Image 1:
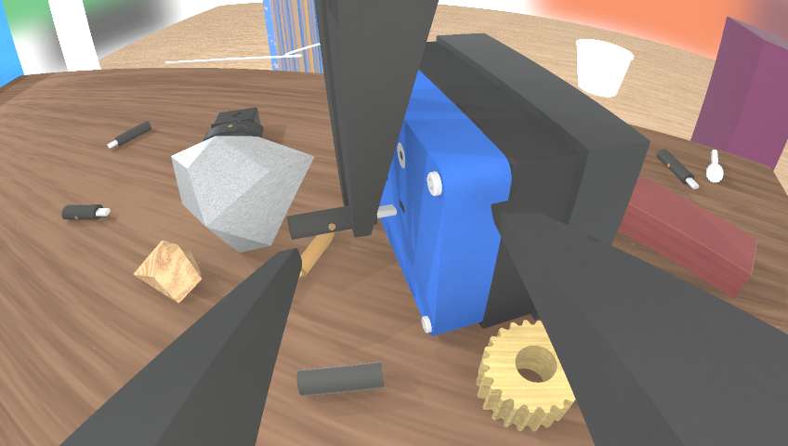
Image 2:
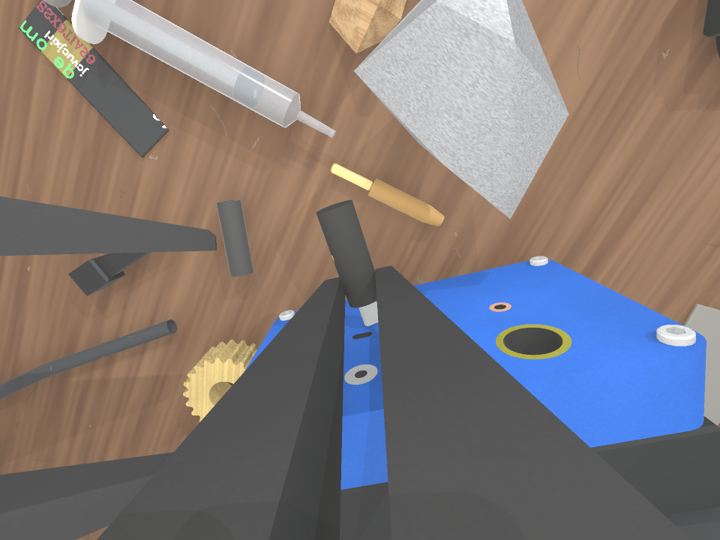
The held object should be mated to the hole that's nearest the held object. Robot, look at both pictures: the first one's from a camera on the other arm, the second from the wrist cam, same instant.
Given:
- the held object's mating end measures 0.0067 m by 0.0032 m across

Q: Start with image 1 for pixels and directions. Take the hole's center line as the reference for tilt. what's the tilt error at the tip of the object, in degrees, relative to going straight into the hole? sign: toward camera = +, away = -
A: -6.5°
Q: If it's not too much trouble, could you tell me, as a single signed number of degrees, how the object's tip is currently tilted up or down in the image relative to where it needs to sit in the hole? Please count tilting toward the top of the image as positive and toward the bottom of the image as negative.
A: -1.7°
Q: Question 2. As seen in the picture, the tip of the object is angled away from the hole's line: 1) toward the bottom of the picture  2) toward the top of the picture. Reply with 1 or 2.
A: 1
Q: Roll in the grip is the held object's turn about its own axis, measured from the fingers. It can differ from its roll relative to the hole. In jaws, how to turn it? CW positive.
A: +15.5°
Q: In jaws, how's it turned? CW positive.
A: -15.5°
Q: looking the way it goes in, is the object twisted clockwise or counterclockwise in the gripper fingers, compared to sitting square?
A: counterclockwise
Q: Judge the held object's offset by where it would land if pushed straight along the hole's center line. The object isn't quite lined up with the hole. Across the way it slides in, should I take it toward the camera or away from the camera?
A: toward
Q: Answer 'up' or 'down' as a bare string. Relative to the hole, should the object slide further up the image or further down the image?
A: up
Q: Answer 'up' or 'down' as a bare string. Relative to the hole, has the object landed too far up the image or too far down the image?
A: down
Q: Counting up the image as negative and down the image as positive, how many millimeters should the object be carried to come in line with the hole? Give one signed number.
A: -0.6 mm
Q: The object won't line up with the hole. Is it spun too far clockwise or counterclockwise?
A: It's spun 15.3° too far counterclockwise.
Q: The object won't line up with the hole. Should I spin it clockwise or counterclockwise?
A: Spin it 15.3° clockwise.
